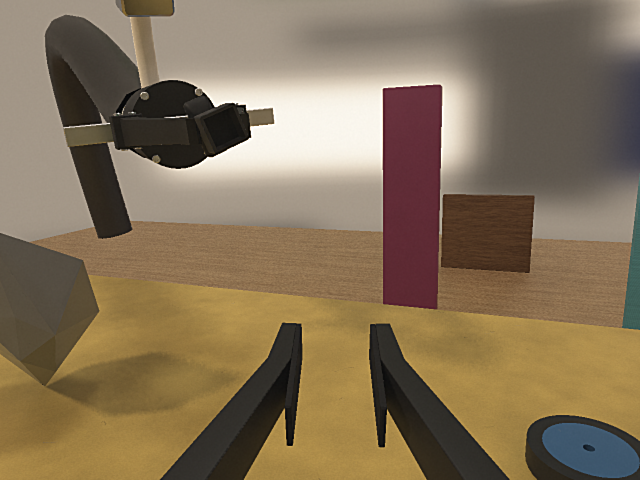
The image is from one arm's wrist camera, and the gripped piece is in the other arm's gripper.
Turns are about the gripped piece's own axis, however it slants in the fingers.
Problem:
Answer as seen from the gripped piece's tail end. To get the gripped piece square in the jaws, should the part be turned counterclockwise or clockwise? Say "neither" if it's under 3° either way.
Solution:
Counterclockwise
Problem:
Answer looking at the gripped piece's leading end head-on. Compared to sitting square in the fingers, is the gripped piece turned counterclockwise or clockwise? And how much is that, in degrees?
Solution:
Counterclockwise, 17°
